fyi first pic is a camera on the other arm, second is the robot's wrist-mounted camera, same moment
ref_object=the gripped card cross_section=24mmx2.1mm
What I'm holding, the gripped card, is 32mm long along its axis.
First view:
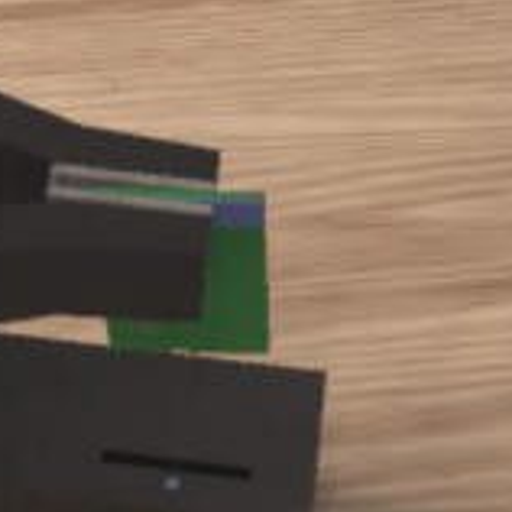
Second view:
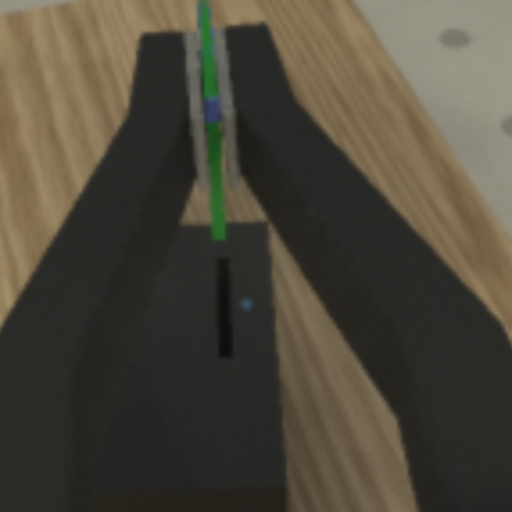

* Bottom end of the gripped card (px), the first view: (189, 347)
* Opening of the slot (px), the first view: (176, 465)
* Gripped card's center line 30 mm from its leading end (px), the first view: (177, 204)
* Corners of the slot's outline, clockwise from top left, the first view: (103, 449), (252, 468), (250, 480), (100, 461)
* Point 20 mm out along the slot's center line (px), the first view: (176, 385)
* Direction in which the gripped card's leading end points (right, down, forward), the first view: [0.08, 0.56, 0.82]
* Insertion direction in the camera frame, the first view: [0.02, 0.57, 0.82]
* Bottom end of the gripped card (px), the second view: (214, 187)
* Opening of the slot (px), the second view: (224, 306)
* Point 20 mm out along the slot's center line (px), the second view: (217, 232)
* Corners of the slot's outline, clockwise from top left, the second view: (215, 258), (229, 257), (233, 357), (218, 357)
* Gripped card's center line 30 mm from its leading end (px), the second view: (207, 55)
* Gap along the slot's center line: 29 mm
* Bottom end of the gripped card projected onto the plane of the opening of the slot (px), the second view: (223, 297)
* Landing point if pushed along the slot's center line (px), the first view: (188, 466)

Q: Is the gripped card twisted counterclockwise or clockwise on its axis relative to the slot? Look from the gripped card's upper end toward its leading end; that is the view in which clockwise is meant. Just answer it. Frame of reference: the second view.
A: Counterclockwise

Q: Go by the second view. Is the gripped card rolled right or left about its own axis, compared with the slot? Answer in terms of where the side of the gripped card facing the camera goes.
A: Right

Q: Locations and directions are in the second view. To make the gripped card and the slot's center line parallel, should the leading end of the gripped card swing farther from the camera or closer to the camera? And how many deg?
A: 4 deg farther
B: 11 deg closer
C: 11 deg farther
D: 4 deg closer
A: D

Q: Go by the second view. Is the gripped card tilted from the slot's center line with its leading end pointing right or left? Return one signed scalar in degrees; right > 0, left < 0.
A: -1

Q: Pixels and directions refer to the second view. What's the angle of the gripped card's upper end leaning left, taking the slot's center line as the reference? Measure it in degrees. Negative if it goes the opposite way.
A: -1

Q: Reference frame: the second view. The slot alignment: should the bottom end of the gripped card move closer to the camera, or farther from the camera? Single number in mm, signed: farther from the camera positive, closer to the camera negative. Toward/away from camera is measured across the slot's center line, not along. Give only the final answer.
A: -2

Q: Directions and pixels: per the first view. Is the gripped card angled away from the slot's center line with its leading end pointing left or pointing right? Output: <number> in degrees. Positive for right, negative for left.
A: 4

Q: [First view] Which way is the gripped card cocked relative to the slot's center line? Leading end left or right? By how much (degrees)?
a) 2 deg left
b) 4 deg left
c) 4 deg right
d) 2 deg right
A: c
